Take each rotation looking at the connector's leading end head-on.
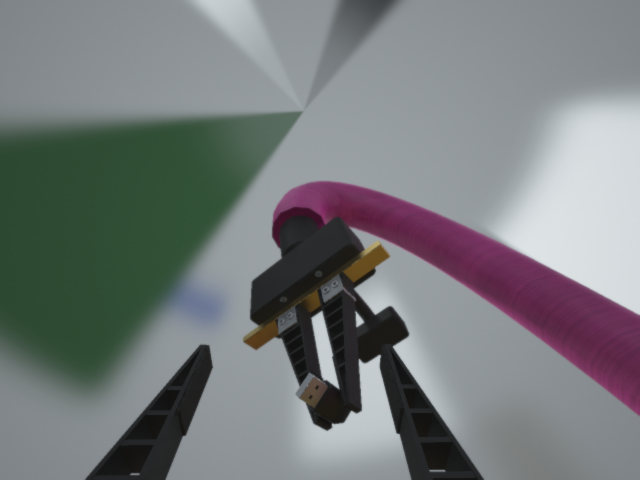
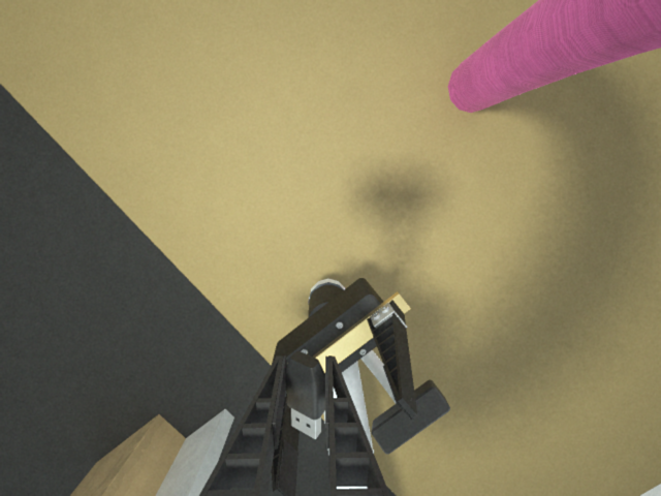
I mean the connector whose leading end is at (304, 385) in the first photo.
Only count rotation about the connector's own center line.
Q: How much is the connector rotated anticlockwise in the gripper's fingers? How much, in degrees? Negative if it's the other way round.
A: 31.9
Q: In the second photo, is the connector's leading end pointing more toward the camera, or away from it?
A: Away
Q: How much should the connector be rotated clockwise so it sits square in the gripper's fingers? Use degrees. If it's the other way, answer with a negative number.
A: 31.9
